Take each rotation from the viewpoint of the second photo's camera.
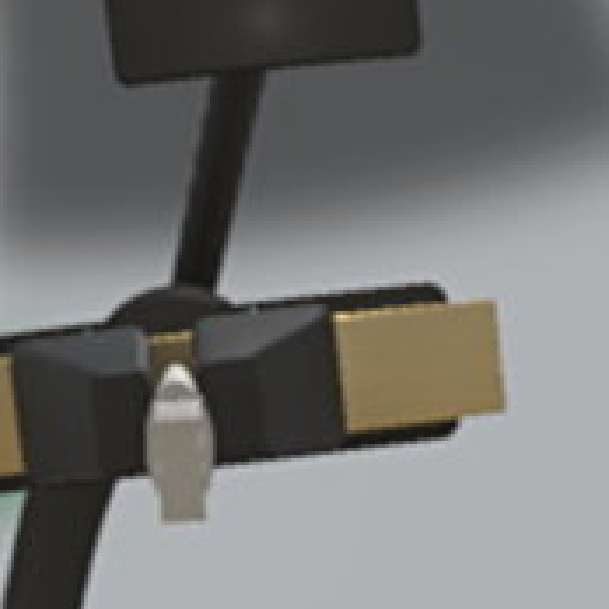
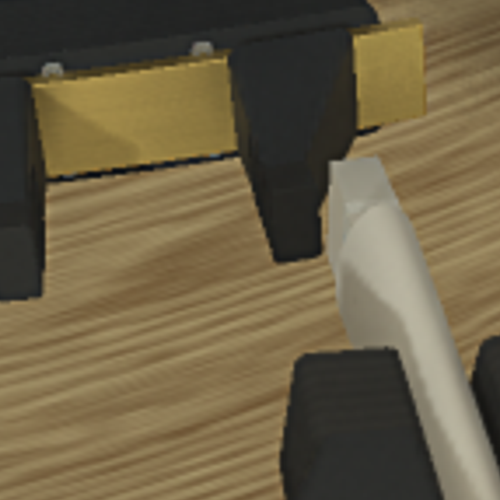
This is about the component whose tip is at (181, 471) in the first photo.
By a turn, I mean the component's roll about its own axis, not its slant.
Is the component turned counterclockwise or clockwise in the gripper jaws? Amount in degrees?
4° counterclockwise
